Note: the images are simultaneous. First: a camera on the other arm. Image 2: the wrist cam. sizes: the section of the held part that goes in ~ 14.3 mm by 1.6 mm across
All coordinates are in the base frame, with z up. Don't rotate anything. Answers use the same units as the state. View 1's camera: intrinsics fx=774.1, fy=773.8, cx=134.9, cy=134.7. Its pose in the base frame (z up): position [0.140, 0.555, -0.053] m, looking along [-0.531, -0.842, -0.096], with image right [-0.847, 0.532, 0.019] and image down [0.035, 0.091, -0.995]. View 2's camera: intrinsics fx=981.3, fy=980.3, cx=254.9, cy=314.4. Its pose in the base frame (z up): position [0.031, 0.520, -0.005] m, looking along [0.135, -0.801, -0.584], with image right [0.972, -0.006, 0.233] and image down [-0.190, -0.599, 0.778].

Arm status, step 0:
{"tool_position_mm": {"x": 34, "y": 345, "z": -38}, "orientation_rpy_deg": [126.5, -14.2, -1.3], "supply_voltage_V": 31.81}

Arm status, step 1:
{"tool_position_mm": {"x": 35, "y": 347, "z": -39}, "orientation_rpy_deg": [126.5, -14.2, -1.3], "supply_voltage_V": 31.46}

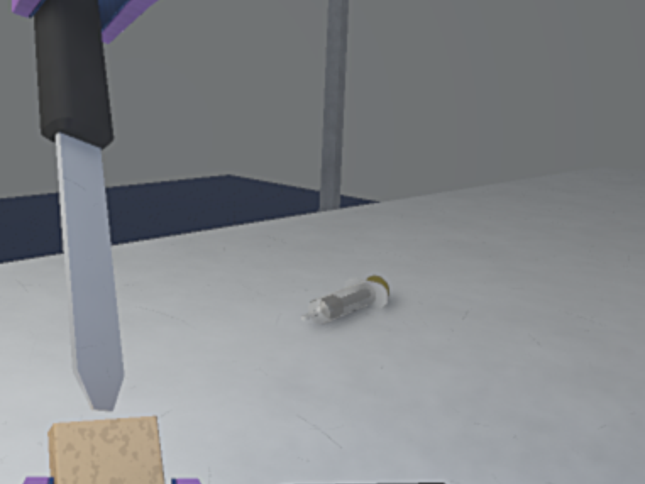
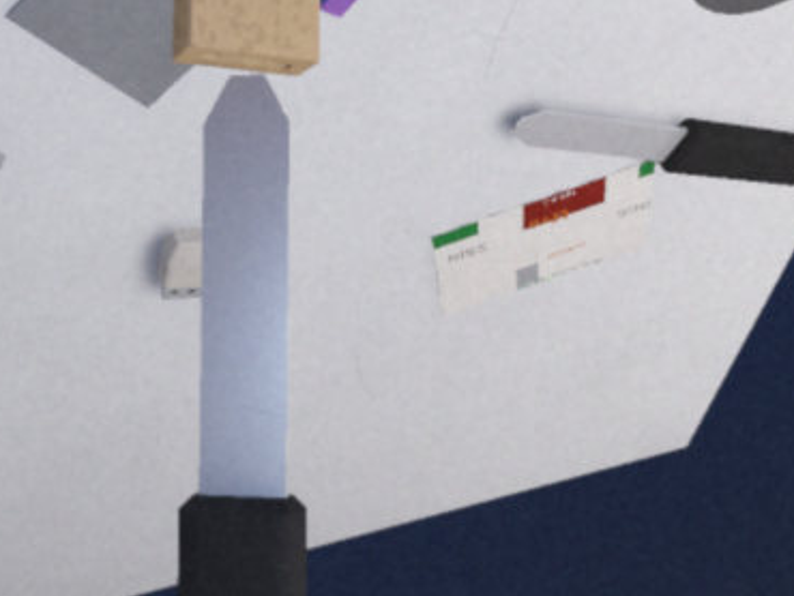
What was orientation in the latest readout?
[126.5, -14.2, -1.3]
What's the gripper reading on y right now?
347 mm
